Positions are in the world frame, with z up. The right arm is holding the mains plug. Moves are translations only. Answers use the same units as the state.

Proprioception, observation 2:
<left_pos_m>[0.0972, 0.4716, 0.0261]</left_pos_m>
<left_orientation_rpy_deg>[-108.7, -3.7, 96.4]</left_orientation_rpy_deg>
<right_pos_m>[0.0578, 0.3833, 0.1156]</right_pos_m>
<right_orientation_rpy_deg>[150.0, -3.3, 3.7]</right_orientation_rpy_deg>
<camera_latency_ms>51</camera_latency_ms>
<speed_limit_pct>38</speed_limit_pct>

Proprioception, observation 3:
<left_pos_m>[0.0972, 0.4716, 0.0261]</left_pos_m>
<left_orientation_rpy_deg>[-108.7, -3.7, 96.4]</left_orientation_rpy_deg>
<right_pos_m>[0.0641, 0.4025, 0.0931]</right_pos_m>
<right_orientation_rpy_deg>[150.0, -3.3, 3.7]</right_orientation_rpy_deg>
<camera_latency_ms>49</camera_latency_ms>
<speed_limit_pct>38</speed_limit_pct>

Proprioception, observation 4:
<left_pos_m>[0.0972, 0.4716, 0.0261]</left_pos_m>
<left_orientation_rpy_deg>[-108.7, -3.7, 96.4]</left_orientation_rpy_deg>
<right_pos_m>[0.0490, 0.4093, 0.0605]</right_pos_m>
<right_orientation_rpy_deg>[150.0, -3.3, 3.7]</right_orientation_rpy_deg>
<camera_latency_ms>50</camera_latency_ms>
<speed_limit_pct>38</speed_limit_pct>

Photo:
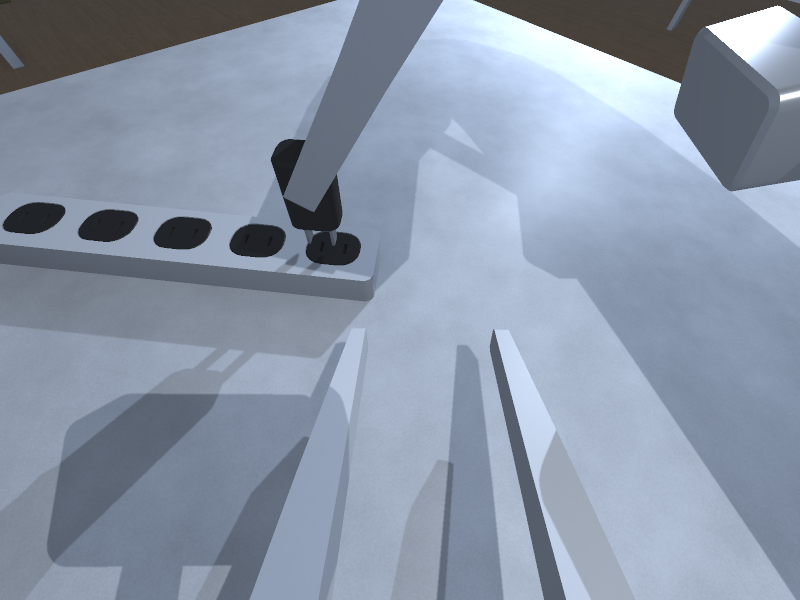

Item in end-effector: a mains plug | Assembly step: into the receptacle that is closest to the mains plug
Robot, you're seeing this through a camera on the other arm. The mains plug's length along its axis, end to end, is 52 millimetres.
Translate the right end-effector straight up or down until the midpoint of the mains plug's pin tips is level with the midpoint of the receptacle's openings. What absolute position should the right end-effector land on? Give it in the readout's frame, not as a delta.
[0.0490, 0.4093, 0.0555]

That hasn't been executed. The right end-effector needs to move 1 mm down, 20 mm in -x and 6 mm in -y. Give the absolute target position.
[0.0290, 0.4033, 0.0595]
